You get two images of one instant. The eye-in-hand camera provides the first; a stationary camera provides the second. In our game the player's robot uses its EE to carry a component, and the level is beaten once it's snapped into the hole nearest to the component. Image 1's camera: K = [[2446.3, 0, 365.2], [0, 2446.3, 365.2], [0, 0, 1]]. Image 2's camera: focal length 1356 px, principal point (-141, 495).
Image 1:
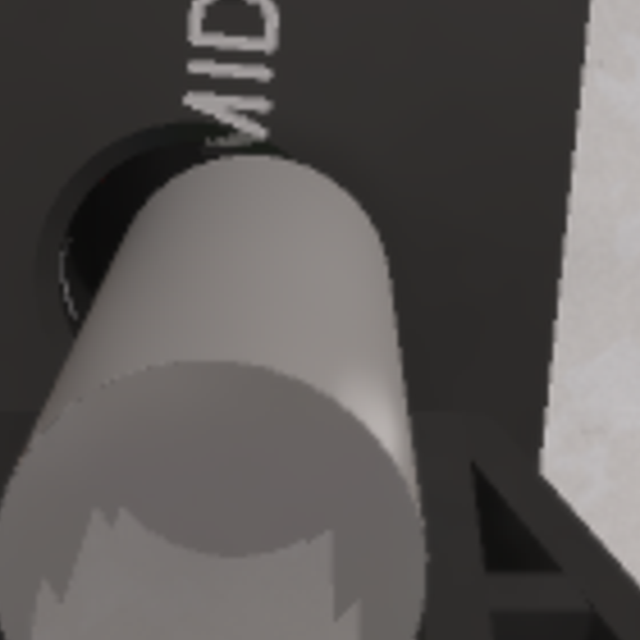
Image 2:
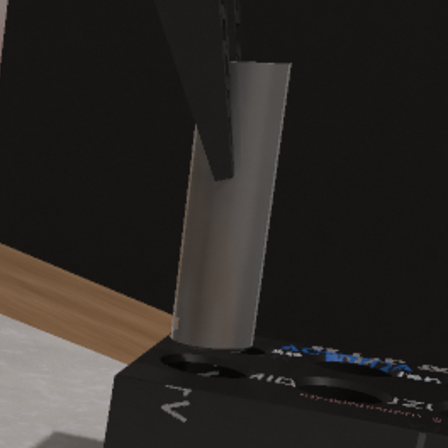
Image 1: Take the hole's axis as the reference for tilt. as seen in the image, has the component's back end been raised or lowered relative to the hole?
it's been lowered.
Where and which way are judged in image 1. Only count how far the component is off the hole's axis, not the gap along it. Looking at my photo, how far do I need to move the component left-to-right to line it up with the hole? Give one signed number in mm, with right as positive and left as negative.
-4.7 mm
